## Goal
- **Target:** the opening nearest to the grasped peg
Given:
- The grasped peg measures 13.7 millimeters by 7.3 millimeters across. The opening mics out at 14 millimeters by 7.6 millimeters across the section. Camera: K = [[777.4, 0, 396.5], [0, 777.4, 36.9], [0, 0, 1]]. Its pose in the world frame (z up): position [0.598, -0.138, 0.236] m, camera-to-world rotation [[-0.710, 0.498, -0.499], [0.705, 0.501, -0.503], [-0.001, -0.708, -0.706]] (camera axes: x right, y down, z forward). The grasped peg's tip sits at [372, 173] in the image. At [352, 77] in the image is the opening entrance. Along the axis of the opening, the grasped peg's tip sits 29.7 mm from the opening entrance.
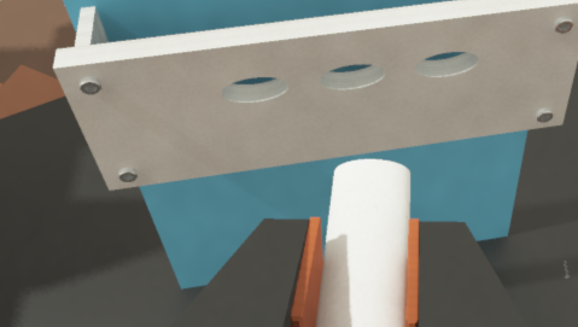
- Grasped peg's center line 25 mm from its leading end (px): [363, 295]
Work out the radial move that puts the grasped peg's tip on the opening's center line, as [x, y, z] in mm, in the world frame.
[-0.2, 0.1, -6.7]
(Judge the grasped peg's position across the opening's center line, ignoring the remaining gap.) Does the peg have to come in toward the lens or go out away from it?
out
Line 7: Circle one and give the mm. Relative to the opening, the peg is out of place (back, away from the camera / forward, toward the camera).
Forward, toward the camera, 7 mm
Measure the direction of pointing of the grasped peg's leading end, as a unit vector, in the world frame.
[-0.72, -0.68, -0.12]
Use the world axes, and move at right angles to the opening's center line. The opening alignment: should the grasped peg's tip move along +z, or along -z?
-z
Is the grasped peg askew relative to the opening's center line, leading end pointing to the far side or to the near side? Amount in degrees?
Far side, 8°
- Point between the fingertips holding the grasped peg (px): [365, 254]
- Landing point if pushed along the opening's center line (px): [350, 55]
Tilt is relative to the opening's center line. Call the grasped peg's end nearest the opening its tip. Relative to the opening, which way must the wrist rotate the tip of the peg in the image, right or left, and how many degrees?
Left, 11 degrees
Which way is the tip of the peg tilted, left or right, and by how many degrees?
Right, 11 degrees
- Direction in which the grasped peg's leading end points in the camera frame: [0.03, -0.61, 0.79]
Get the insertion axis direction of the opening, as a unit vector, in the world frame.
[-0.57, -0.82, 0.00]
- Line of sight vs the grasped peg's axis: 48°
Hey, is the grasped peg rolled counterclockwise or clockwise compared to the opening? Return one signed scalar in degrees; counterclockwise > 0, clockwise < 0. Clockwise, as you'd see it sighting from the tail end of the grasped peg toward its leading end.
0
